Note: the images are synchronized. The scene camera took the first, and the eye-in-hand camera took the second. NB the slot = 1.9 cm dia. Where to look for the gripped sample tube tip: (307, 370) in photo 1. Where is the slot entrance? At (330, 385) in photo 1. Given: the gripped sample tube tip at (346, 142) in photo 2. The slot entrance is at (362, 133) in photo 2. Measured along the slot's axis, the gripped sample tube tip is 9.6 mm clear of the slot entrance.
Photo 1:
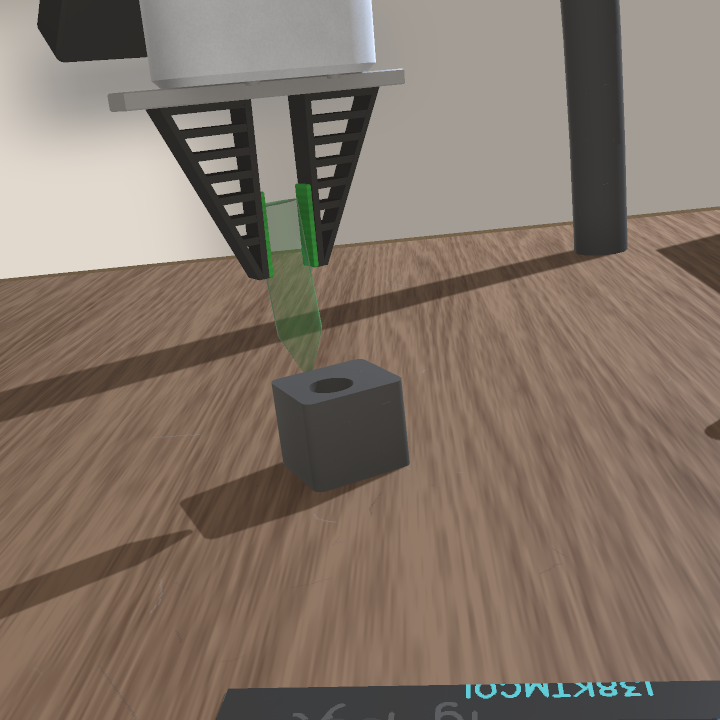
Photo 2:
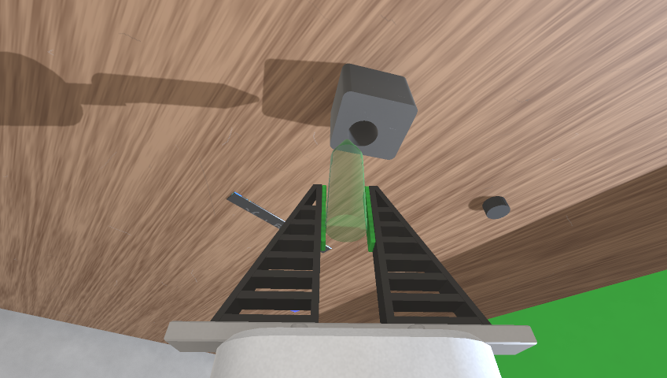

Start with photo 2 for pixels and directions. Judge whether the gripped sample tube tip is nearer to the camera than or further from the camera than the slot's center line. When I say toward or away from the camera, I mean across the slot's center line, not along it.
Nearer
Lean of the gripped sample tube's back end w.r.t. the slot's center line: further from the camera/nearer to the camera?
Nearer
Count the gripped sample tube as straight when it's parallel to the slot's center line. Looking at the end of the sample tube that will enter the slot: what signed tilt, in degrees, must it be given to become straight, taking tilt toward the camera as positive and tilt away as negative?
4°
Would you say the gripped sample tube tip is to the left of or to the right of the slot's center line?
Left
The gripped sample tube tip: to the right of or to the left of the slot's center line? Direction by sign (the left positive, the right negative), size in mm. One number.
10.1
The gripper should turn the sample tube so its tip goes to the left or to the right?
So the tip goes to the left.
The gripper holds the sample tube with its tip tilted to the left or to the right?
The tip is tilted to the right.
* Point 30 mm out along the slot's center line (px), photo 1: (322, 316)
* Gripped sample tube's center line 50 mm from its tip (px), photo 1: (283, 249)
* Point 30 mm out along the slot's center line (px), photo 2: (366, 165)
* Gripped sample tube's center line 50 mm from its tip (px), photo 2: (346, 199)
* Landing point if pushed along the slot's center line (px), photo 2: (346, 133)
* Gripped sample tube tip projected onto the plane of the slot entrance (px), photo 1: (310, 392)
